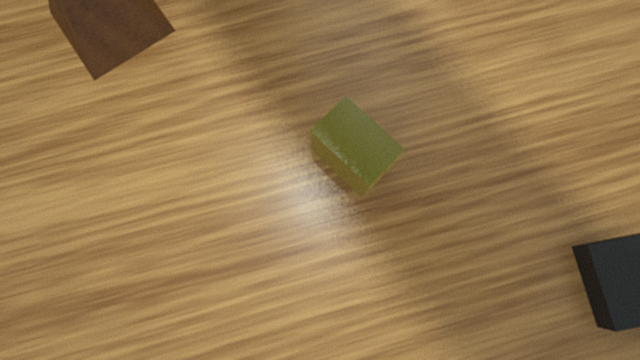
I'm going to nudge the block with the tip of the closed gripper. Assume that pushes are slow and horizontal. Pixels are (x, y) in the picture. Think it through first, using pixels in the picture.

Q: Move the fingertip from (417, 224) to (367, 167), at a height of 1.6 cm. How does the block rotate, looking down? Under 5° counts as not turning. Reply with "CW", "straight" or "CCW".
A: Center of mass: (354, 149)
Looking along the push, its line passes 0.1 cm left of the center of mass.
That leaves almost no lever to turn it.
Answer: straight
